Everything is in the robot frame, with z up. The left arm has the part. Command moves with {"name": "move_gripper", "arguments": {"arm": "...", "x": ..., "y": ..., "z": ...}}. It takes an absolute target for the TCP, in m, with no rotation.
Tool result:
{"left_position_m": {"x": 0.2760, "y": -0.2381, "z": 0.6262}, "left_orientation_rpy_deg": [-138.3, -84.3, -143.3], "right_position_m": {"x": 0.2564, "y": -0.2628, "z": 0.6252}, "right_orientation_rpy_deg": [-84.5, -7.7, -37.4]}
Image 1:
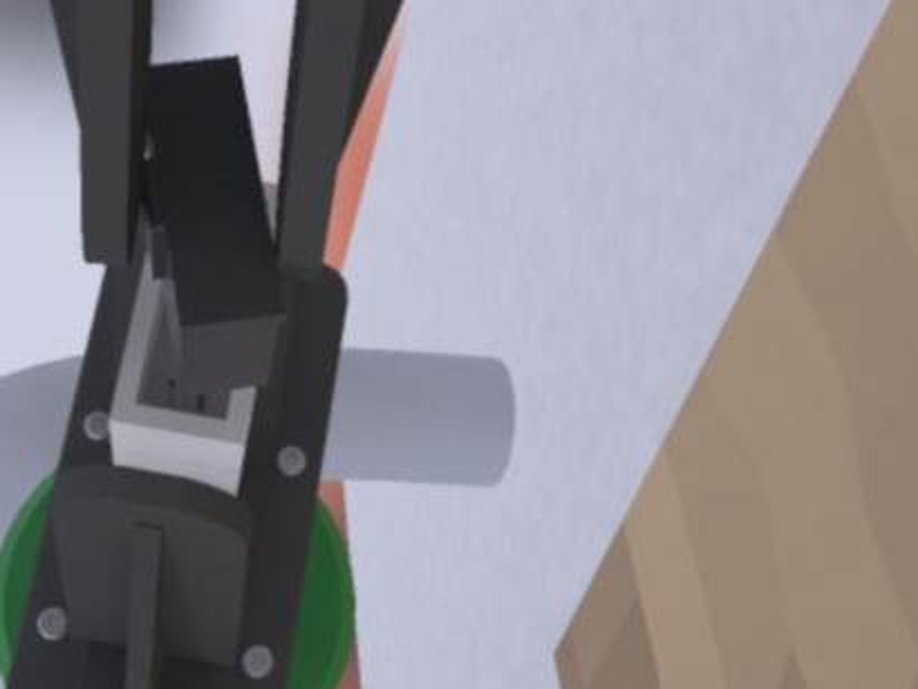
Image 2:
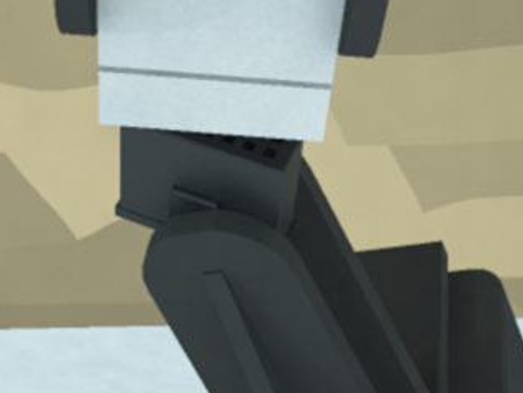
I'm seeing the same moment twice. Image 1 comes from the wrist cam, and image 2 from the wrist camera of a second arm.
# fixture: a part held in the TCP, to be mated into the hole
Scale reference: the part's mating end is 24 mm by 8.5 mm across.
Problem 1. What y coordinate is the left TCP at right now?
-0.2381
